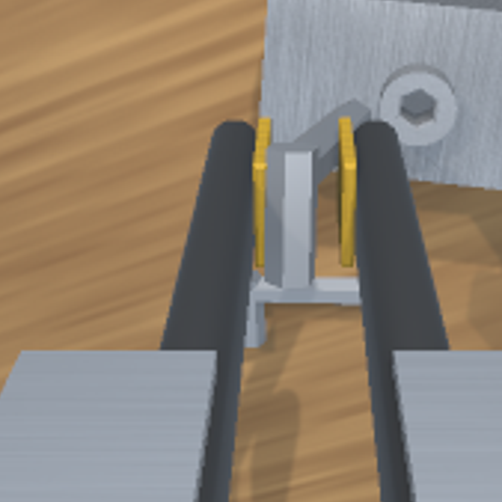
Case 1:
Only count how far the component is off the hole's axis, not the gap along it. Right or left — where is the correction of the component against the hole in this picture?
Right
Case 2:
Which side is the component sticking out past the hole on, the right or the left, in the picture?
left
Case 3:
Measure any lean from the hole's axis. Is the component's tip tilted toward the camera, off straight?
No.
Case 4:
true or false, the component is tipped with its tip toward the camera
false
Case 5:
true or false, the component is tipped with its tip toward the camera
false
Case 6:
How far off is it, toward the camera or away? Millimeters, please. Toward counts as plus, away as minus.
+3.8 mm
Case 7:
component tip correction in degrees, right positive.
-8.8
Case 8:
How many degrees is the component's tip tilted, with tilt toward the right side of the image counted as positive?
8.8°
